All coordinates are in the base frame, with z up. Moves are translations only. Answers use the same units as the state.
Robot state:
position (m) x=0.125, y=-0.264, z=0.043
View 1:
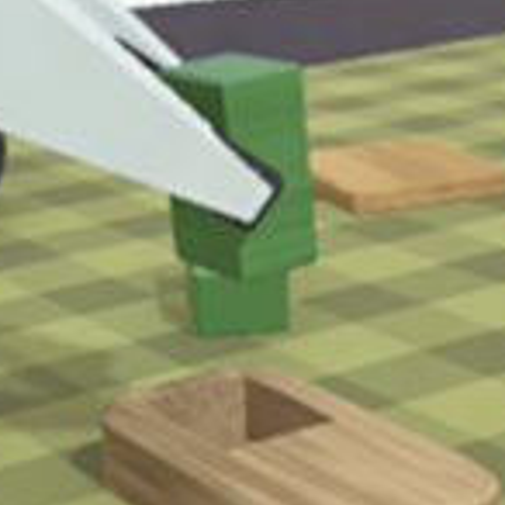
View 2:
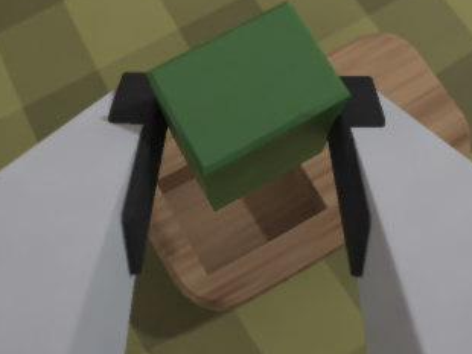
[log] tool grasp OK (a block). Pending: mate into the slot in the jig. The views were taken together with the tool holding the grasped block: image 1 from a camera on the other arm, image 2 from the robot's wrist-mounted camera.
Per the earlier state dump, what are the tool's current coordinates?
x=0.125, y=-0.264, z=0.043
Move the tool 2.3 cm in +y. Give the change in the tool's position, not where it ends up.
x=0.000, y=0.023, z=0.000
